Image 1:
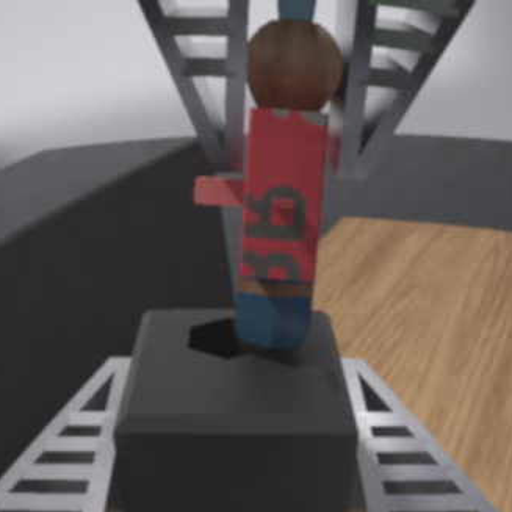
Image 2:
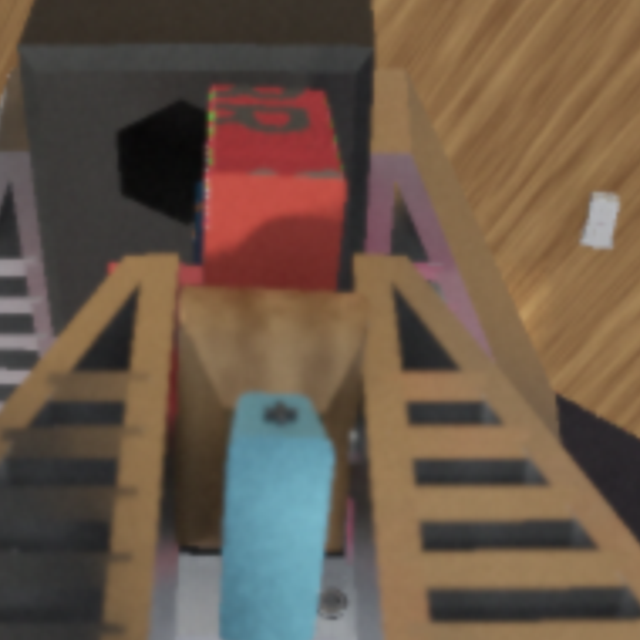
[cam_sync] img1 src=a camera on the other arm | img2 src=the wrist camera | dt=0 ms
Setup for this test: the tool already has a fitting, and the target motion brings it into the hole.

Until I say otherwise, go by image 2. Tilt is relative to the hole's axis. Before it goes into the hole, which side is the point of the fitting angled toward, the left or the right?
It's angled toward the left.
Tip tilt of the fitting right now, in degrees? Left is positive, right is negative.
+2°
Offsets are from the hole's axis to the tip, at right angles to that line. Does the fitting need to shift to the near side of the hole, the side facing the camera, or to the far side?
near
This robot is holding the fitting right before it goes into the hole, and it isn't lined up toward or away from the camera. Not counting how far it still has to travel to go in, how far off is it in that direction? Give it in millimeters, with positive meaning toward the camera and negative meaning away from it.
-4 mm
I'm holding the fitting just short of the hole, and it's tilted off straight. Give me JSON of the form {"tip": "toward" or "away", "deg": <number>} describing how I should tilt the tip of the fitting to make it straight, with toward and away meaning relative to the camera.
{"tip": "toward", "deg": 13}
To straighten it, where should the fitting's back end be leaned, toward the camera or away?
It should be leaned away from the camera.
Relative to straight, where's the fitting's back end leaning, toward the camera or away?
It's leaning toward the camera.
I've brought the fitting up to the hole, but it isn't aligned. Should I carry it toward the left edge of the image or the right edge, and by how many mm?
The left edge, 8 mm
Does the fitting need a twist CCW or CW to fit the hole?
It needs a 4° twist CCW.
